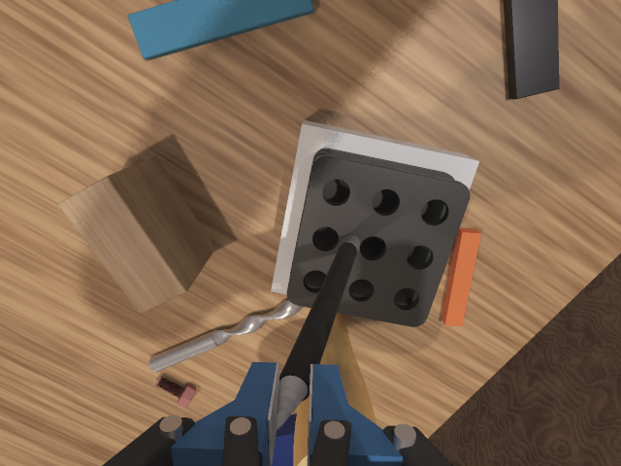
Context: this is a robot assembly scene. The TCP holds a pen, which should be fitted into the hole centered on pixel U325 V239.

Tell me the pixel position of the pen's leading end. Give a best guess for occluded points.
(351, 242)

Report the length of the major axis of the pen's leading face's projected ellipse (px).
14

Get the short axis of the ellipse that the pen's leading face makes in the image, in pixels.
13

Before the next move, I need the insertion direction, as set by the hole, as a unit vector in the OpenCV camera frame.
[0.03, -0.35, 0.94]

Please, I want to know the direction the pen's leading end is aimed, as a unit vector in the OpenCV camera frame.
[0.23, -0.32, 0.92]

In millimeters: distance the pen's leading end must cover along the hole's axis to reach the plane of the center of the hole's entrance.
0.9 mm

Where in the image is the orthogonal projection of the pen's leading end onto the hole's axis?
(325, 239)

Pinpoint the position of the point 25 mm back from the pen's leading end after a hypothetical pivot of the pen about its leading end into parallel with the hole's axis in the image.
(354, 260)

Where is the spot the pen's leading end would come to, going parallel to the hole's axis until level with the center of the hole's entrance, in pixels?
(351, 241)

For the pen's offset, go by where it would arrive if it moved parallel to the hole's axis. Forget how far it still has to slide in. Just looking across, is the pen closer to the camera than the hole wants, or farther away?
farther away

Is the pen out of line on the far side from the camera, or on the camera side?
On the far side from the camera, 3.1 mm.

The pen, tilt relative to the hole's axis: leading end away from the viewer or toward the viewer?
away

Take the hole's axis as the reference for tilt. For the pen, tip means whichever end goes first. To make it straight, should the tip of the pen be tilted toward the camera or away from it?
The tip should be tilted 3° toward the camera.

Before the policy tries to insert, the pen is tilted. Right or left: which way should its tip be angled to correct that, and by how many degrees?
Left, 12 degrees
